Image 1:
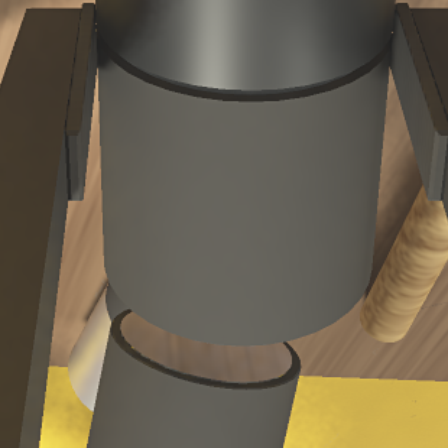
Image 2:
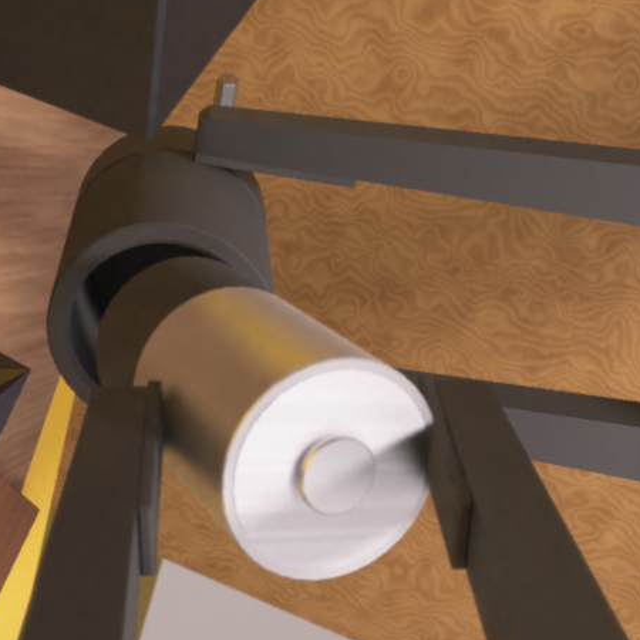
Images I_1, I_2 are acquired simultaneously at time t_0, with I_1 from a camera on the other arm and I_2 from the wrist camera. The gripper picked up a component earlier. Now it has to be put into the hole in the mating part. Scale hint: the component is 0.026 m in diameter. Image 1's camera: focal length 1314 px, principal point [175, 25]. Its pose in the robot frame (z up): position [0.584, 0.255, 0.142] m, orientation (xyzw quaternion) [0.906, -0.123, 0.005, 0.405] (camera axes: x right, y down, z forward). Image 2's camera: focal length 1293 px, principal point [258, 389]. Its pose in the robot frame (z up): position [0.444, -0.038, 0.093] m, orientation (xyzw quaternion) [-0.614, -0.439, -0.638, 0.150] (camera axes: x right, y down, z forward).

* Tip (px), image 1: [206, 341]
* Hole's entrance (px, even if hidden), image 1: [237, 256]
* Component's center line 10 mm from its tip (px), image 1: [191, 410]
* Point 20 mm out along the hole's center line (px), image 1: [234, 372]
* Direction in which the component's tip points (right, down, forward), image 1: [0.19, -0.97, -0.16]
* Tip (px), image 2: [183, 345]
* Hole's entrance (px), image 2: [162, 331]
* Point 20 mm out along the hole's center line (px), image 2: [157, 393]
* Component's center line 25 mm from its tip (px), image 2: [248, 400]
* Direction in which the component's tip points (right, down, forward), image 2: [-0.38, -0.31, 0.87]
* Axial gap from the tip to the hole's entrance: 12 mm
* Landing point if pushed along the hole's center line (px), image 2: [184, 310]
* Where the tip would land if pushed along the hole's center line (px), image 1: [207, 270]
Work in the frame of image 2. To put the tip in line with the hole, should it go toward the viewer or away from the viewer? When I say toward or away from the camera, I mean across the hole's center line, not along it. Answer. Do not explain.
Away
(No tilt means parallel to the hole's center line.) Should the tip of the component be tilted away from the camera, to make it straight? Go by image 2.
No
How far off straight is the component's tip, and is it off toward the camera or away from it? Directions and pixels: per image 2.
10°, away from the camera
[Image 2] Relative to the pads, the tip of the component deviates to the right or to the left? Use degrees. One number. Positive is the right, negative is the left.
-20
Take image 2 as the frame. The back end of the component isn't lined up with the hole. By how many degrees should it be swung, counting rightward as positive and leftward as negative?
-20°
